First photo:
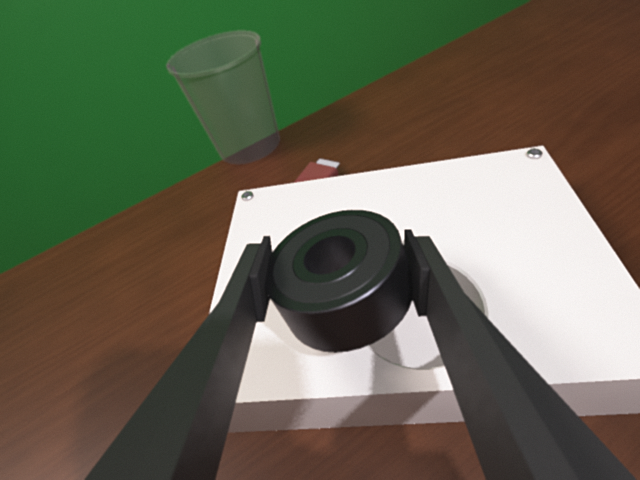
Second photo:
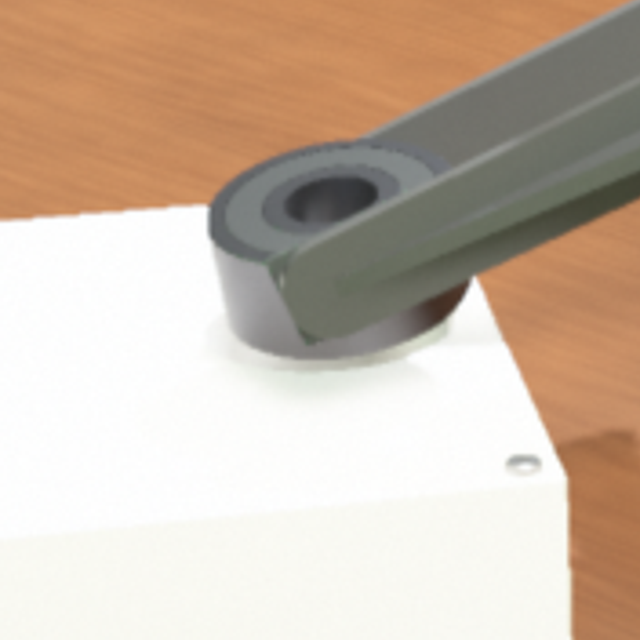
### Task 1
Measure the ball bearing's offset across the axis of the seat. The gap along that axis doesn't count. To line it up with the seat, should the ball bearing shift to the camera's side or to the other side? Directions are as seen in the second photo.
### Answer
the other side
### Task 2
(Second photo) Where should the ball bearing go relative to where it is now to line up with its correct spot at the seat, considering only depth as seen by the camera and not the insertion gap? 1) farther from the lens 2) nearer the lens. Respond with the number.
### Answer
1
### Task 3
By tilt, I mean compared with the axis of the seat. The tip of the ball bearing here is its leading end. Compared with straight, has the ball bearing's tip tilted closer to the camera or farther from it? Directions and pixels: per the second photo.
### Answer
Farther from the camera.
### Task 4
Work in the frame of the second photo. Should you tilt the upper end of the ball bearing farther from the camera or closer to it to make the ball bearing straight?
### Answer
farther
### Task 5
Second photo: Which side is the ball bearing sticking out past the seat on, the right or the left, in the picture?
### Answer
right
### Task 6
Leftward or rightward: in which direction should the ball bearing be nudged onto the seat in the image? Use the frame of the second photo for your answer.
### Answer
Leftward
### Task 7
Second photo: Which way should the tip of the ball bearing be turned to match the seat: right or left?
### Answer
Left
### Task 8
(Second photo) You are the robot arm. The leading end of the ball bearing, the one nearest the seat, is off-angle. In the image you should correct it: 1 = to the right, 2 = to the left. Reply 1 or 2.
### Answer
2
